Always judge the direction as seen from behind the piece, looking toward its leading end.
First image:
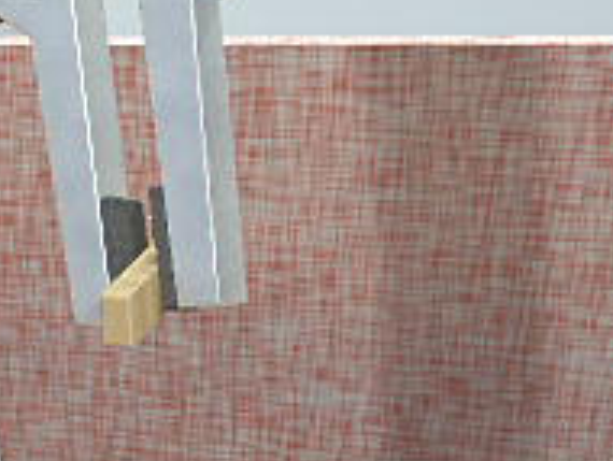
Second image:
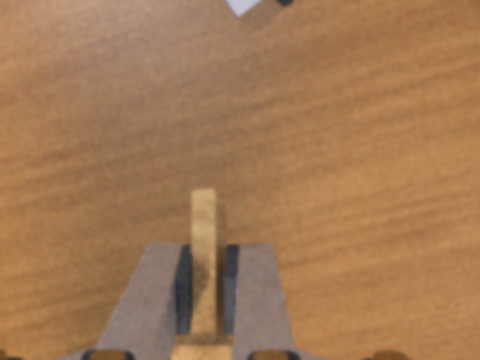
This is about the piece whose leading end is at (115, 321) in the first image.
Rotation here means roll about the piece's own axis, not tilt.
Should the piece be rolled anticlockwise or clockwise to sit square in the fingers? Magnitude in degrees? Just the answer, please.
Clockwise, 14°
